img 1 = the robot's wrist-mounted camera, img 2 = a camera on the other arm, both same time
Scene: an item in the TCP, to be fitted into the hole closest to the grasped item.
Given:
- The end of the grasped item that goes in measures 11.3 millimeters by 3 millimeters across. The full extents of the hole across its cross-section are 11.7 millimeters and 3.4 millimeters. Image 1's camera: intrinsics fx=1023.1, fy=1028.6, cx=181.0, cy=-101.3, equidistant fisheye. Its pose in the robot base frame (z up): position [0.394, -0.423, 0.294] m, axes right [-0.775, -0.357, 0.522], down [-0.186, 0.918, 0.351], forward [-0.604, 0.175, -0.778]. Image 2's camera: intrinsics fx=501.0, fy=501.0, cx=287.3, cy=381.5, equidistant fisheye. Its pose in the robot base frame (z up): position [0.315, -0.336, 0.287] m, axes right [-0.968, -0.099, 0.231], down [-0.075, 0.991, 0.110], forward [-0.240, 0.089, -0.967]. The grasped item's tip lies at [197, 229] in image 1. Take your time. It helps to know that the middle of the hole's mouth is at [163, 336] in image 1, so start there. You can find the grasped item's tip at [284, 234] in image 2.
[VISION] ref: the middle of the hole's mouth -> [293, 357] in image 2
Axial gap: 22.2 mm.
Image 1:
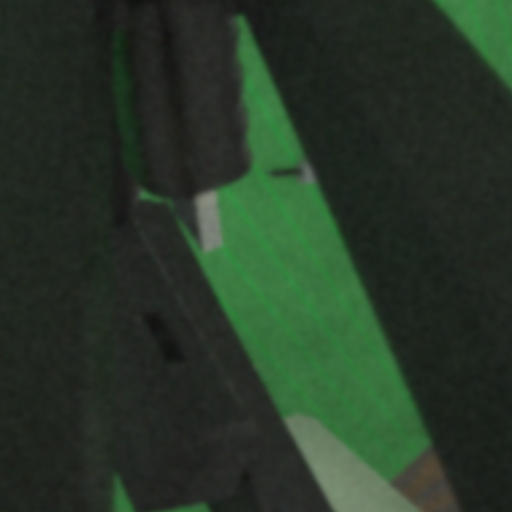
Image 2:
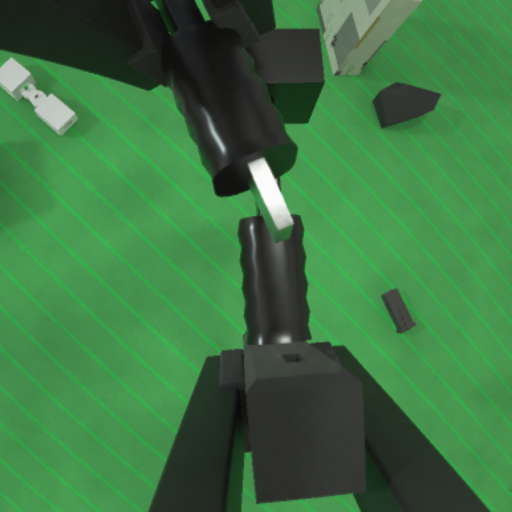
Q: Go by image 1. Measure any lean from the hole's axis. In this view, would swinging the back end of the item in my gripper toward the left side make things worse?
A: Yes

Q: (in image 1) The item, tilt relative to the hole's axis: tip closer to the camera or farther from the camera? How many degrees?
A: farther, 5.4°

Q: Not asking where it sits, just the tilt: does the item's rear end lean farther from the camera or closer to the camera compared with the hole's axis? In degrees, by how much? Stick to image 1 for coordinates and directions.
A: closer, 5.4°

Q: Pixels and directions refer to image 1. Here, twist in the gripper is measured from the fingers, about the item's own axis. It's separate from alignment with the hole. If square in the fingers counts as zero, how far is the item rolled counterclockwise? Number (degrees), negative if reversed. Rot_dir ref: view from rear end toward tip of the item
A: 16.7
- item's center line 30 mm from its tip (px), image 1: [172, 51]
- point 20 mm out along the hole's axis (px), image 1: [194, 241]
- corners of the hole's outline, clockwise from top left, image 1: [140, 312], [159, 310], [188, 361], [168, 363]
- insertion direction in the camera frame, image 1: [-0.23, 0.92, 0.32]
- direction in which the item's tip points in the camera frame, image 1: [0.12, 0.93, 0.35]
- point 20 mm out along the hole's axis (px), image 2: [285, 246]
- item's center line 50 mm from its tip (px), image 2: [186, 26]
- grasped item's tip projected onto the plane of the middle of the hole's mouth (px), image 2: [293, 357]
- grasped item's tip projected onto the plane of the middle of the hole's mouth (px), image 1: [163, 335]

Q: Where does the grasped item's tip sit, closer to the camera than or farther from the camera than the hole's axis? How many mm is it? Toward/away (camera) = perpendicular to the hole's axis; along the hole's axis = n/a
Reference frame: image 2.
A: 0 mm

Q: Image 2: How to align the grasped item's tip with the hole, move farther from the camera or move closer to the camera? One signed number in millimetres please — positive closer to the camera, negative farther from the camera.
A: 0
